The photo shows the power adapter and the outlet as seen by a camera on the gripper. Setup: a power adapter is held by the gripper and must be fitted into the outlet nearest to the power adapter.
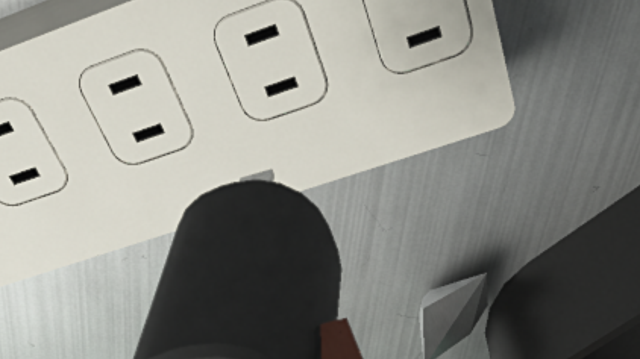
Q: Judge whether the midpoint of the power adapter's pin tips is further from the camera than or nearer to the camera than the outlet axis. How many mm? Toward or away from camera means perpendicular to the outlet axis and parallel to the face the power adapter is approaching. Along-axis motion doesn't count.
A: 7 mm further
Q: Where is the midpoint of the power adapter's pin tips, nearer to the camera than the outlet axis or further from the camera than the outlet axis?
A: Further
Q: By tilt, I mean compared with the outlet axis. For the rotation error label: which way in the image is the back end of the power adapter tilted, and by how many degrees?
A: Left, 5°
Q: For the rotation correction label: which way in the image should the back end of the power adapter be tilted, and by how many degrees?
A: Right, 5°
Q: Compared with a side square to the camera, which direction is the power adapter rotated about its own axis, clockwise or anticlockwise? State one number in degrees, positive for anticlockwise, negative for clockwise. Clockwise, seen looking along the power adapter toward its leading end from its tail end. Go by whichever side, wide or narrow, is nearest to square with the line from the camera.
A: 30
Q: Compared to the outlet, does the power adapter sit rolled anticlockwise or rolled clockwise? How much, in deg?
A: 0°
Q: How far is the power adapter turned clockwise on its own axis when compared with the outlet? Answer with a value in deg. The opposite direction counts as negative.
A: 0
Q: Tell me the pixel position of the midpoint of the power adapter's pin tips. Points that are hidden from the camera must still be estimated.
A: [269, 204]
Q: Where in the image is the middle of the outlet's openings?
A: [271, 61]
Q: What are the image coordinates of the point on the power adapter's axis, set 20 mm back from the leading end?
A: [257, 264]
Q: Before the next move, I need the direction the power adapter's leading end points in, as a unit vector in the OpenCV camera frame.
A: [0.11, -0.65, 0.75]
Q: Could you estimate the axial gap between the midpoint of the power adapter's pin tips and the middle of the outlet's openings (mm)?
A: 52
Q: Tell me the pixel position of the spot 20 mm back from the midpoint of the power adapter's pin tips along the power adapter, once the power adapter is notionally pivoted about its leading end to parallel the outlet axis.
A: [267, 262]
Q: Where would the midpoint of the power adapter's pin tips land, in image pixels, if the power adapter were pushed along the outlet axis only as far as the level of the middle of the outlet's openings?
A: [273, 90]
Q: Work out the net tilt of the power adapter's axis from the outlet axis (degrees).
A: 5
